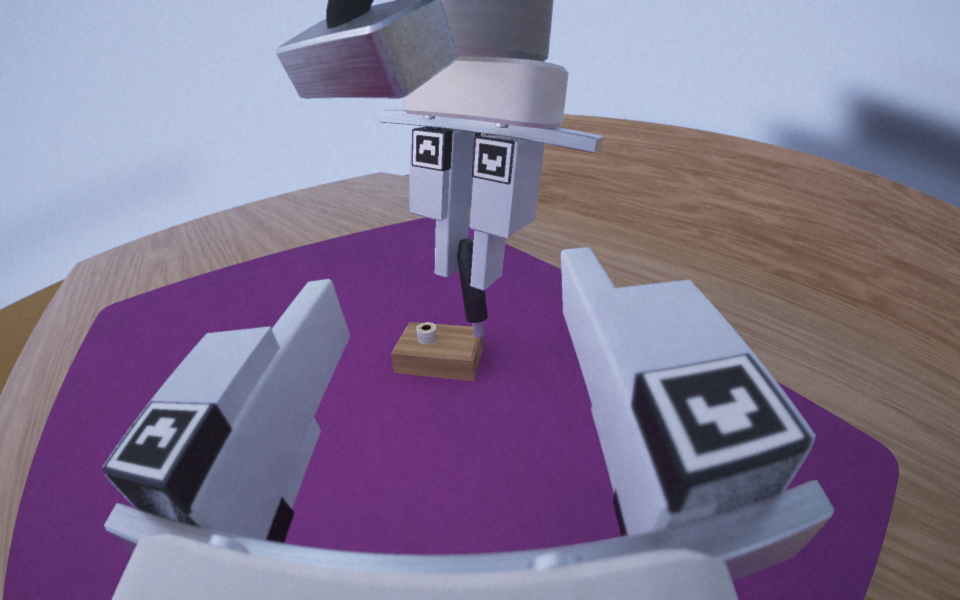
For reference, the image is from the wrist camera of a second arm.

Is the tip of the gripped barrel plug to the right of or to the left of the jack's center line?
Right
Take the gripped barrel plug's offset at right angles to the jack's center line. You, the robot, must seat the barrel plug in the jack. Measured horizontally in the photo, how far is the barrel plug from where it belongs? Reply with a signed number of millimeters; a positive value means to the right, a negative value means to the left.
+28.6 mm
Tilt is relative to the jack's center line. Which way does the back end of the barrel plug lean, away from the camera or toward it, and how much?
Away from the camera, 4 degrees.
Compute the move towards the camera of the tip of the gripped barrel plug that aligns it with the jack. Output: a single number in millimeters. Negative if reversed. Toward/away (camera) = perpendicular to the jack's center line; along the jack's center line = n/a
-17.0
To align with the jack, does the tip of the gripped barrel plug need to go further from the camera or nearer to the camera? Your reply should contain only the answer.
Further
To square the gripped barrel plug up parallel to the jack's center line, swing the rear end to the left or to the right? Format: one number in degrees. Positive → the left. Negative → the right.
-5
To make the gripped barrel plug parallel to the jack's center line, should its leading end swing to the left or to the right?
Left
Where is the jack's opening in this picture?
(426, 327)
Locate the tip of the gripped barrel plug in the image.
(479, 336)
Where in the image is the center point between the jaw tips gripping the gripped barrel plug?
(468, 275)
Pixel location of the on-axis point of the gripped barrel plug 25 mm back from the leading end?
(473, 292)
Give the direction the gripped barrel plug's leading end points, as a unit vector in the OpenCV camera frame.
[0.11, 0.90, 0.42]
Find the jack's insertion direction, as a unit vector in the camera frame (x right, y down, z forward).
[0.02, 0.88, 0.47]
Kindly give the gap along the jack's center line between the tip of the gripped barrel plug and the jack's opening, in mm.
3.1
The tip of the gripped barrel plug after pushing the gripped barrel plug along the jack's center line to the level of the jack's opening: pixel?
(479, 341)
